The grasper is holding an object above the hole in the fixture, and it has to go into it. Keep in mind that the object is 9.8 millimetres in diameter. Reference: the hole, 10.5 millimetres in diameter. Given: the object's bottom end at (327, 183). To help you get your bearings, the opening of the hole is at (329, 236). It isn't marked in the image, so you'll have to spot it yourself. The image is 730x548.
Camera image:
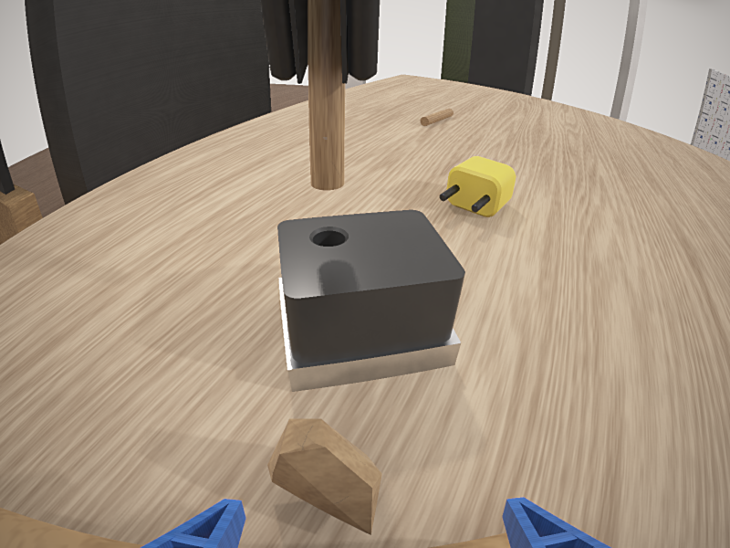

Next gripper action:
Move the object 0.6 mm away from the camera. Then push it straight in.
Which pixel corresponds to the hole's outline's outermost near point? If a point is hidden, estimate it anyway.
(329, 245)
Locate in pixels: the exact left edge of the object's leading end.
(310, 184)
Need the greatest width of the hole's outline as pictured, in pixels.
33 px
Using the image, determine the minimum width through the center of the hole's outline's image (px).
17 px
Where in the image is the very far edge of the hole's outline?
(328, 228)
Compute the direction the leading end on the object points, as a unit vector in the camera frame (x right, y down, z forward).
[-0.03, 0.81, 0.59]
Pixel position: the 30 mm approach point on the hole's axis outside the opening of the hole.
(327, 144)
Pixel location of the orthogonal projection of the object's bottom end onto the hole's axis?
(328, 182)
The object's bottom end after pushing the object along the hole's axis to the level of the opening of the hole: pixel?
(328, 237)
